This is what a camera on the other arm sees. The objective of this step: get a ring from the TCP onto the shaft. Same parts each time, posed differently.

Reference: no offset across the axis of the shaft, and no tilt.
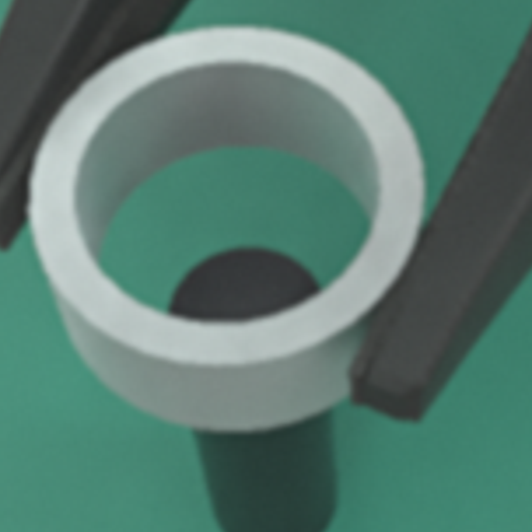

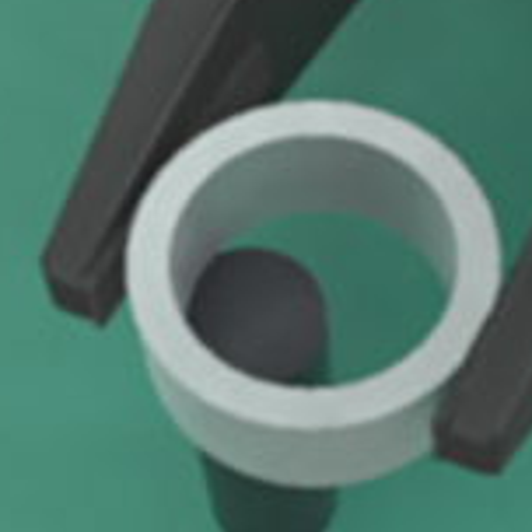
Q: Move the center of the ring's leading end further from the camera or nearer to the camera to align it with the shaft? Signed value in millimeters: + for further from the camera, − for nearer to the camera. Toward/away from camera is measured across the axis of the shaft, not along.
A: +2.0
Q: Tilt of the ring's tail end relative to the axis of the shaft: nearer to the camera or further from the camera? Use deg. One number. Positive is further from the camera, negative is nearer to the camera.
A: 0
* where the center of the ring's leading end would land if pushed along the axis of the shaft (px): (318, 330)

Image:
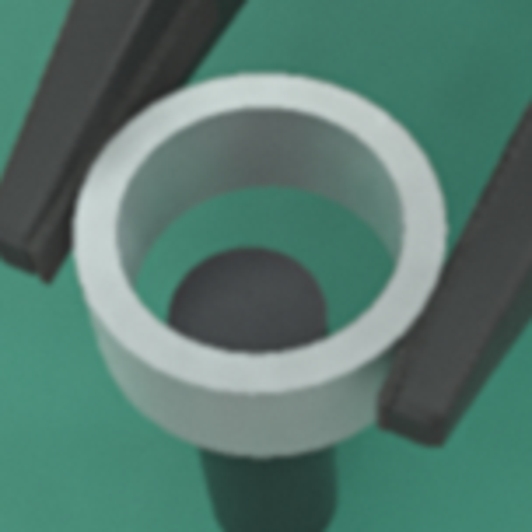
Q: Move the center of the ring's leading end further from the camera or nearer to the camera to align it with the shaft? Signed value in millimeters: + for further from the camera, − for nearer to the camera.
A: -0.6
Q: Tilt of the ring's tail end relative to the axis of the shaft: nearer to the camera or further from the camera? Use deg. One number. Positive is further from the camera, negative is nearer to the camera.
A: +1
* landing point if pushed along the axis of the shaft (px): (268, 306)
